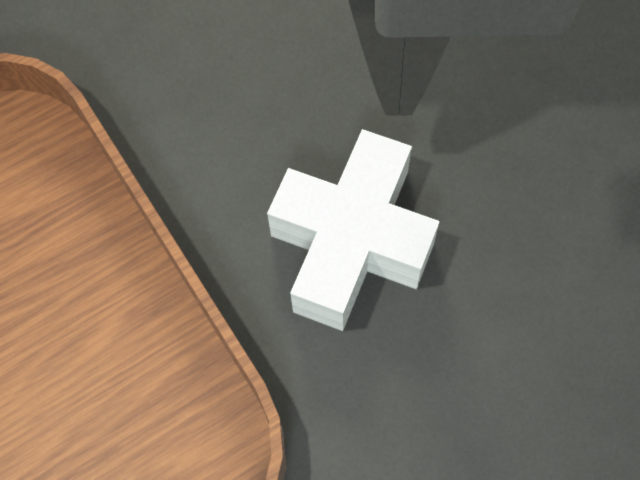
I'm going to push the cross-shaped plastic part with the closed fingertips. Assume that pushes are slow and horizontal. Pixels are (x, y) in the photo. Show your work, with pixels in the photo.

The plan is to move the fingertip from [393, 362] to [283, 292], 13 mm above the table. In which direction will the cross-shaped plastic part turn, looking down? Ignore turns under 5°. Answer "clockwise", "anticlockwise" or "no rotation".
Center of mass: [352, 229]
Looking along the push, its line passes 43 mm left of the center of mass.
Pushing on the left turns it clockwise.
Answer: clockwise
